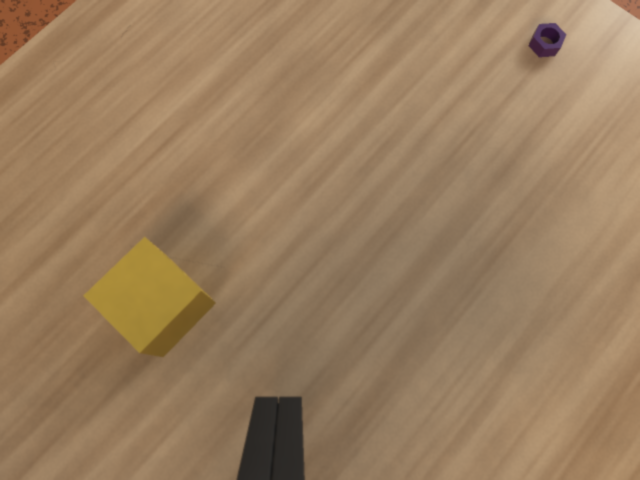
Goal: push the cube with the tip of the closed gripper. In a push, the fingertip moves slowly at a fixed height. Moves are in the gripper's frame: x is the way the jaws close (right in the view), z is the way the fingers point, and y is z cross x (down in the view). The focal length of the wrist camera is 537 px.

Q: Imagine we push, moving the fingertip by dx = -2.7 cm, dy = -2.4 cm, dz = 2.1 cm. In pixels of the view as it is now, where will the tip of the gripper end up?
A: (182, 303)

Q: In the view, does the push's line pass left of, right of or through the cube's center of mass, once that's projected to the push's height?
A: Right of it

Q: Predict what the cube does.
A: It slides, and turns counterclockwise by about 30° (seen from above).
